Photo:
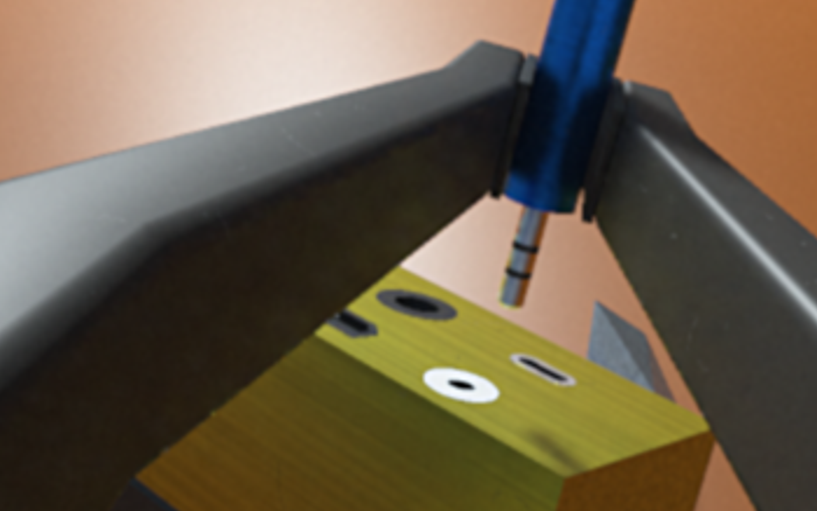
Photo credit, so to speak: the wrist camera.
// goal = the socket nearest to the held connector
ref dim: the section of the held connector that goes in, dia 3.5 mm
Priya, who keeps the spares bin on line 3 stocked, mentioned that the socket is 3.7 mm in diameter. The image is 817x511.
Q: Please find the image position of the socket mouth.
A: (461, 385)
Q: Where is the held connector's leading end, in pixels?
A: (509, 305)
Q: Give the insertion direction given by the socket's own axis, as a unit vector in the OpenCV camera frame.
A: [-0.27, 0.95, 0.13]
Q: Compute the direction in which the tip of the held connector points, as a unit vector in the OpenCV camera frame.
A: [-0.28, 0.95, 0.16]
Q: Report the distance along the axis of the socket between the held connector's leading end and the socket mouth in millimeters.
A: 11.2 mm
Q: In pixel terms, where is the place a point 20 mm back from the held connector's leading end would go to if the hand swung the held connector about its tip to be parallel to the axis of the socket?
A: (551, 155)
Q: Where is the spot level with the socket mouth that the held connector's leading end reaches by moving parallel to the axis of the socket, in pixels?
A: (486, 388)
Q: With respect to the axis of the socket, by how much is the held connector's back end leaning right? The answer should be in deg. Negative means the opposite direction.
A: 0
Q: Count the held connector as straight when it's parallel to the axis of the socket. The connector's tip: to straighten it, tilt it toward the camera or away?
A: Toward, by 2°.
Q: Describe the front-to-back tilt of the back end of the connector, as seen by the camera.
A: Leaning toward the camera
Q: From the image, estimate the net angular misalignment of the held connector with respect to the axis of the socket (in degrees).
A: 2
